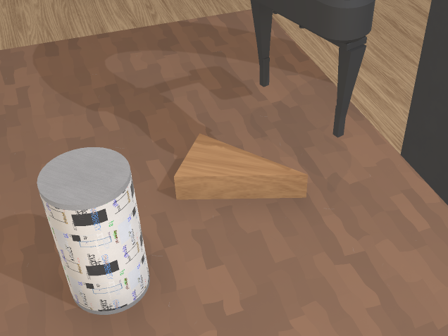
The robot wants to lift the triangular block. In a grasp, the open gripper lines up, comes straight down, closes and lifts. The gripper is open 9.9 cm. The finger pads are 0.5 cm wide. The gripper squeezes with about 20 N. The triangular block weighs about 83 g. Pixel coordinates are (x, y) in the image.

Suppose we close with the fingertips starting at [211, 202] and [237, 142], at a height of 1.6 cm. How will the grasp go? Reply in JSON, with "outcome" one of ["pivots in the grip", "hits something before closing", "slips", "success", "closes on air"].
{"outcome": "success"}
